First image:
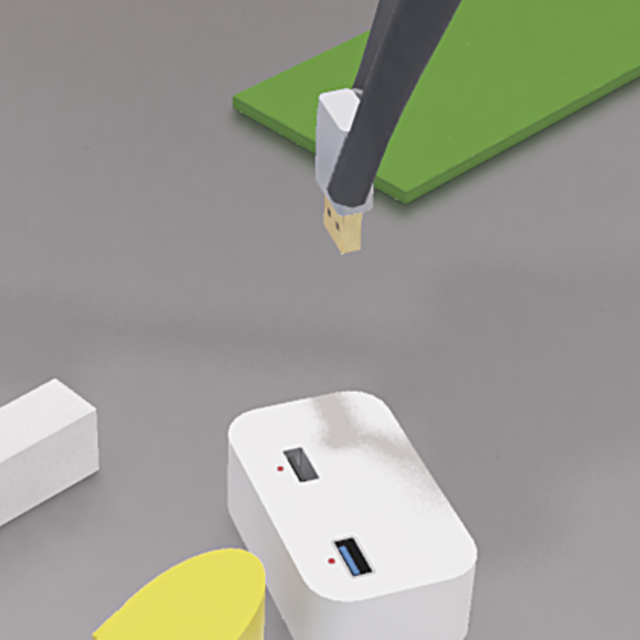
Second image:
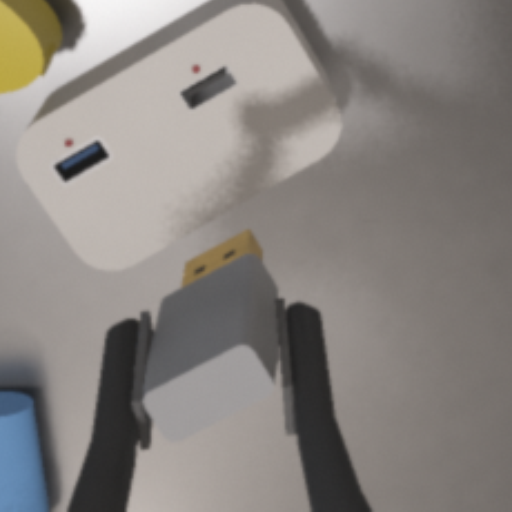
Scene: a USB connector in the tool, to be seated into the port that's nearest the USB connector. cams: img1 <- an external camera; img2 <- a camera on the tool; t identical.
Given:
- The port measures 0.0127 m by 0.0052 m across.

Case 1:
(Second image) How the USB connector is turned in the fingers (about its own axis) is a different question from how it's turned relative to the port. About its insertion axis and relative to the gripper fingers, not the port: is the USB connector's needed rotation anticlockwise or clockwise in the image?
clockwise
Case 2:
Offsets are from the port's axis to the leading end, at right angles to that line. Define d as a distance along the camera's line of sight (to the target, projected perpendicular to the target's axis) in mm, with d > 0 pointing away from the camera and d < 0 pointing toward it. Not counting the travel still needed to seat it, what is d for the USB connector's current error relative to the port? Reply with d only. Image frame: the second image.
6.2
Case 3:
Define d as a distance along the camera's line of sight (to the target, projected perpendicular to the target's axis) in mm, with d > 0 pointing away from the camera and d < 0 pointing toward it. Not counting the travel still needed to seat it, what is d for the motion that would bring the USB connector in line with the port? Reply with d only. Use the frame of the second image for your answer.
-6.2
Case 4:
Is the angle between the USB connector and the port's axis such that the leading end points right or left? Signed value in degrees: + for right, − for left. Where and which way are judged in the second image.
2.4
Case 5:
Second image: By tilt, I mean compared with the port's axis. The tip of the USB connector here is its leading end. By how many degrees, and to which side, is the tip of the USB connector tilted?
2.4° to the right
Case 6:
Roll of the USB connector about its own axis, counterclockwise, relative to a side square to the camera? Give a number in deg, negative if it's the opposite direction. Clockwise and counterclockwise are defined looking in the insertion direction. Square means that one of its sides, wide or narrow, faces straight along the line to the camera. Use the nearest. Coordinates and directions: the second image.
36.0
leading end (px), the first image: (341, 237)
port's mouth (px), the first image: (300, 464)
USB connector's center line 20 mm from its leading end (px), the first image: (344, 165)
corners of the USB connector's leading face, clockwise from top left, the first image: (323, 224), (341, 220), (360, 250), (341, 254)
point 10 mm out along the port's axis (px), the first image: (302, 434)
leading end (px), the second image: (224, 255)
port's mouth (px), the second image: (208, 88)
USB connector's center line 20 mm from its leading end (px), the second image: (216, 326)
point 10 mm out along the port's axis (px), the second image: (206, 102)
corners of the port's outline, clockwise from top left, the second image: (179, 92), (225, 65), (237, 83), (190, 110)
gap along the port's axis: 66.4 mm
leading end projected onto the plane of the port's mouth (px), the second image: (228, 114)
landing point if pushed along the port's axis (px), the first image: (329, 456)
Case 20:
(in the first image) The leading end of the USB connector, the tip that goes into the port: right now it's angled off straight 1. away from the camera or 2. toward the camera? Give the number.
1
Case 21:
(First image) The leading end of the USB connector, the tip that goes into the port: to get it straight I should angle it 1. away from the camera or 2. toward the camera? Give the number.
2
